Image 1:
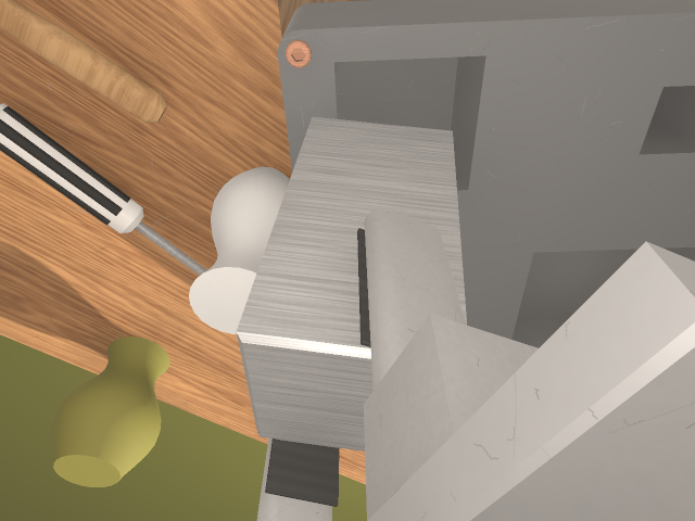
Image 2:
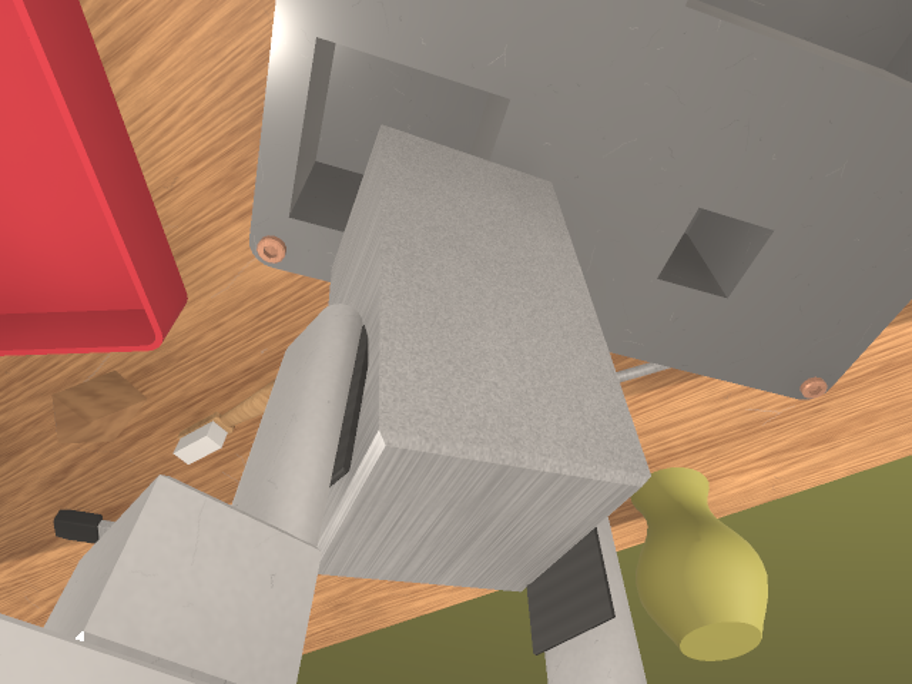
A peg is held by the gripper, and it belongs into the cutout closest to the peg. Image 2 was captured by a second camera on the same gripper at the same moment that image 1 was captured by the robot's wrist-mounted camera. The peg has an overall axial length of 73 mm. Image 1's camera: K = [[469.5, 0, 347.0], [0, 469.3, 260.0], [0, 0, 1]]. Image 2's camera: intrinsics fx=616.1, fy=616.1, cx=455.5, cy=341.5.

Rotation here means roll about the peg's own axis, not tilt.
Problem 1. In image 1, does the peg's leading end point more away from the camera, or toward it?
away

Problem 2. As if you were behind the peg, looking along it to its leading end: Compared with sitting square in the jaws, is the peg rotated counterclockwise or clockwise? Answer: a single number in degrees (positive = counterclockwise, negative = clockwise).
20

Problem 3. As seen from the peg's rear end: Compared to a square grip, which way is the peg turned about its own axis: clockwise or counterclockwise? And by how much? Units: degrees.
counterclockwise, 20°

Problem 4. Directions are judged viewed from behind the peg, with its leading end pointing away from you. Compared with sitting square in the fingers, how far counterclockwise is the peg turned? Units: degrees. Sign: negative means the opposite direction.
20
